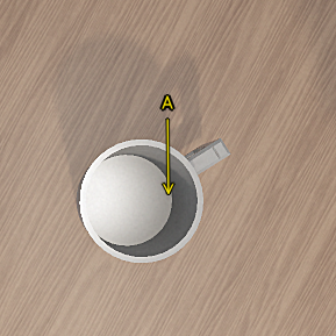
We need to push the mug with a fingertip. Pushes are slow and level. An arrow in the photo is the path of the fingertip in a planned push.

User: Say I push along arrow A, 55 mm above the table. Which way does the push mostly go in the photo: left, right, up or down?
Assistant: down

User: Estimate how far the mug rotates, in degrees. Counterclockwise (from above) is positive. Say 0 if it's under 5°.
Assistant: -21
